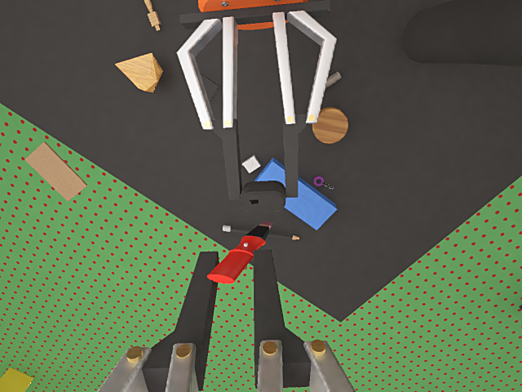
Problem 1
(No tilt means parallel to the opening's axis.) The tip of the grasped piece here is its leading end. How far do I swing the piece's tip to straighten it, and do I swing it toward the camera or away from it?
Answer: 9.9°, toward the camera
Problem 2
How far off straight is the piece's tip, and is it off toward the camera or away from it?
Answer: 9.9°, away from the camera
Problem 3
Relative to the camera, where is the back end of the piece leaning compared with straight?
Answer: Toward the camera
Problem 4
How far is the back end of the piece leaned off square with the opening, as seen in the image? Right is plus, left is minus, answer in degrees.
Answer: -14.8°
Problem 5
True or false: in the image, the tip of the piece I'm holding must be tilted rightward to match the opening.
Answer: False
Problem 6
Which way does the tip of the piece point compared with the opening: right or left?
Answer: Right
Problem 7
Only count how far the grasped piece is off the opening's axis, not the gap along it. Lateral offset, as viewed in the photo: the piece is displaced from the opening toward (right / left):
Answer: Right
